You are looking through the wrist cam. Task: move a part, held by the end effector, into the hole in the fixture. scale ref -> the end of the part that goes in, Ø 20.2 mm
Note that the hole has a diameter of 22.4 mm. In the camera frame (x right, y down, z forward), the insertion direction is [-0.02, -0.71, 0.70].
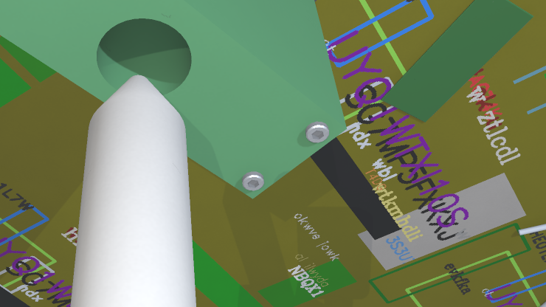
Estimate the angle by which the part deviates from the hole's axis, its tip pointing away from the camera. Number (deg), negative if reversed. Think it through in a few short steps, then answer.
Tip at (138, 84)
50 mm back along its center line: (135, 246)
If it were straight, that would be at (126, 254)
The difference has a component of 8.5 px closer to the camera
At about 3.66 px/mm, that's 8.5 / 3.66 = 2.3 mm
Its tail end leans asin(2.3 / 50) = 3° that way, so its tip points farther from the camera
=> 3
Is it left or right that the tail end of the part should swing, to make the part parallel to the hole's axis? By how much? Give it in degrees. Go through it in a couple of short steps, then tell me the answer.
Tip at (138, 84)
50 mm back along its center line: (135, 246)
If it were straight, that would be at (126, 254)
The difference has a component of 7.8 px right
At about 5.69 px/mm, that's 7.8 / 5.69 = 1.4 mm
Its tail end leans asin(1.4 / 50) = 2° that way, so its tip points left
=> 2 deg left
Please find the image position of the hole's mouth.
(144, 60)
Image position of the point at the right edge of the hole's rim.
(191, 63)
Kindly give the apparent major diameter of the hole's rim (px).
95
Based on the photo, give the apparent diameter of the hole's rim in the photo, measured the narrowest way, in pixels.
79
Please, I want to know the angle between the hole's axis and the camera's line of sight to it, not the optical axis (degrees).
35
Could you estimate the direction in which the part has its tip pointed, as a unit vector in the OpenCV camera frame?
[-0.05, -0.68, 0.73]
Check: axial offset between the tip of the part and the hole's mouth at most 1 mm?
no
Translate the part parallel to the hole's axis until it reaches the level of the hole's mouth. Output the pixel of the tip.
(140, 59)
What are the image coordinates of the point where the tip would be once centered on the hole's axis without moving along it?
(142, 84)
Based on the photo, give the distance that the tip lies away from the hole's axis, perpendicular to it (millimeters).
1.0
